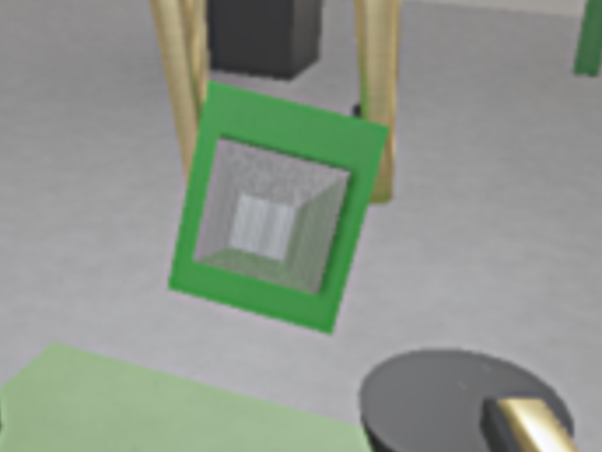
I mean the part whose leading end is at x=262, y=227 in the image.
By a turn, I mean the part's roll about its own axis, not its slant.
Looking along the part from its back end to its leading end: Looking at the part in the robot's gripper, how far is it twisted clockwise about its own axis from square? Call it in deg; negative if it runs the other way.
-18

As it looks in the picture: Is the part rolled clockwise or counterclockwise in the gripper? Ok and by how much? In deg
clockwise, 18°

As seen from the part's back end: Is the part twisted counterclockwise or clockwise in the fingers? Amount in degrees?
counterclockwise, 18°
